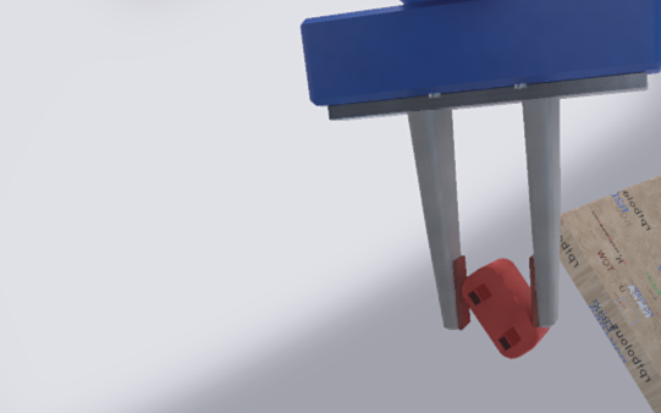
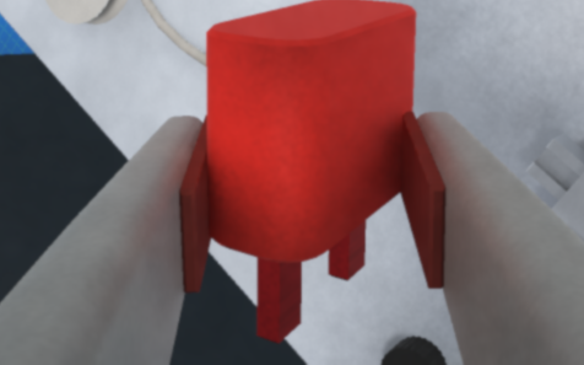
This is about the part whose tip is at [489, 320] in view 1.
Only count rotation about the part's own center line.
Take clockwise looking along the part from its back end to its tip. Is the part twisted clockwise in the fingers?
Yes
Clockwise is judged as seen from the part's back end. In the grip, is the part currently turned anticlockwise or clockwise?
Clockwise
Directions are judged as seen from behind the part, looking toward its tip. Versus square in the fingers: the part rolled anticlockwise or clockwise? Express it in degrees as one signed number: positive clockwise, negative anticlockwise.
31
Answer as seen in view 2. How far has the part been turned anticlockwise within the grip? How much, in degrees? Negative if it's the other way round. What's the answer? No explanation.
-31
